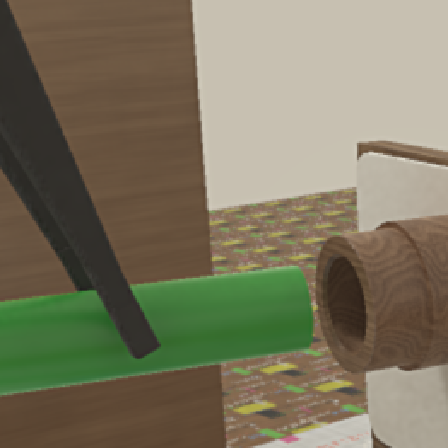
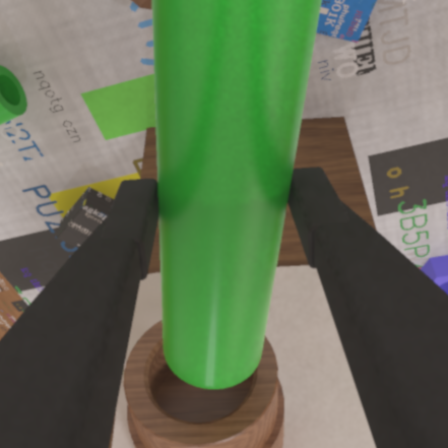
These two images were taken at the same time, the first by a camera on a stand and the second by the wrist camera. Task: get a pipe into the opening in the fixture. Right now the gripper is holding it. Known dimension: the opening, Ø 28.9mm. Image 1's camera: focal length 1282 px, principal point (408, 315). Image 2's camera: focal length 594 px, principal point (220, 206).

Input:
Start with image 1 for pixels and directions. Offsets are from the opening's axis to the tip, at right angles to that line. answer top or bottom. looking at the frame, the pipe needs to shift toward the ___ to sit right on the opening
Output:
bottom
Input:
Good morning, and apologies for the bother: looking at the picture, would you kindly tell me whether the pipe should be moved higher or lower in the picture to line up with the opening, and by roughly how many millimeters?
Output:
Lower, by 1 mm
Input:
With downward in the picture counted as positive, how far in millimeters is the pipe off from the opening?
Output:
-1 mm
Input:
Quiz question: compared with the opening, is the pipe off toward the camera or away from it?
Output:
Away from it
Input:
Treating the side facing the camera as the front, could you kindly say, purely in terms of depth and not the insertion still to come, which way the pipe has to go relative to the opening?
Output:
Toward the front
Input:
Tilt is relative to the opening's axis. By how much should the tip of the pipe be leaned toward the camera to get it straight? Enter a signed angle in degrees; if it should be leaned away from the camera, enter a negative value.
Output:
-6°
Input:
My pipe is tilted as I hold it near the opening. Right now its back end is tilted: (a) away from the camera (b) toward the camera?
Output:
a
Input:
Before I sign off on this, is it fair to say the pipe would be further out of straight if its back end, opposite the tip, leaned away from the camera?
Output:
Yes
